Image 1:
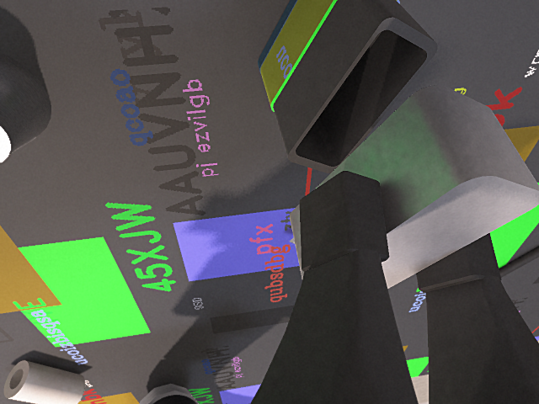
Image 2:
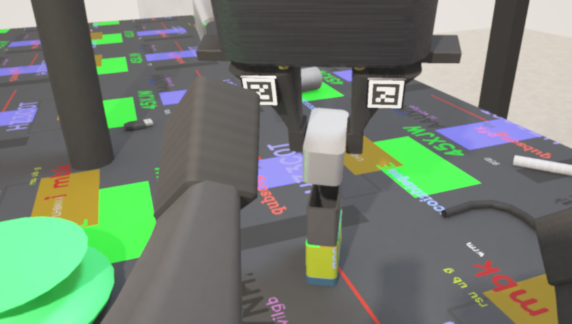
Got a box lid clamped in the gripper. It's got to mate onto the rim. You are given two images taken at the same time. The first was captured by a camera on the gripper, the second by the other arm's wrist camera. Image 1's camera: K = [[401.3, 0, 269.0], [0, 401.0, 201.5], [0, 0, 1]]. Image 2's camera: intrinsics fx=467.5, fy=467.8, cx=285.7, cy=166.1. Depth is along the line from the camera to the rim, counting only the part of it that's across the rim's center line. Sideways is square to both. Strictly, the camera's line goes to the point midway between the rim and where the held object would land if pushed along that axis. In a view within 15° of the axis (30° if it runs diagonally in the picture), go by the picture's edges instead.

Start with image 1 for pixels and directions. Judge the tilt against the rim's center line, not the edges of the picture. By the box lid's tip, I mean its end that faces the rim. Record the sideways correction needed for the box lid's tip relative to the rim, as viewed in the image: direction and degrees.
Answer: Left, 5°
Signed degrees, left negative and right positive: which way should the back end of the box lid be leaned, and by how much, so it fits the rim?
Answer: +5°
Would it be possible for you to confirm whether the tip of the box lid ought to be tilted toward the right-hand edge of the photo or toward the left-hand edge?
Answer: It ought to be tilted toward the left-hand edge.
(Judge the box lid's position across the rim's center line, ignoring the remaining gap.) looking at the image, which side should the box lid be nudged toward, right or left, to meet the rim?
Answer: right
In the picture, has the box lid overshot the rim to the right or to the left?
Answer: It has overshot to the left.
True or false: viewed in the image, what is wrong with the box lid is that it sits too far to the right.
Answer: False
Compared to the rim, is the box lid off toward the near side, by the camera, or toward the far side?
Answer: Toward the far side, 1.2 mm.
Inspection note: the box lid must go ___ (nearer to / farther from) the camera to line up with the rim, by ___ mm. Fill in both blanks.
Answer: Nearer to, 1.2 mm
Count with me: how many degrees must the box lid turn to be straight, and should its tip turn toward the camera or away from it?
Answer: 7 degrees, away from the camera.
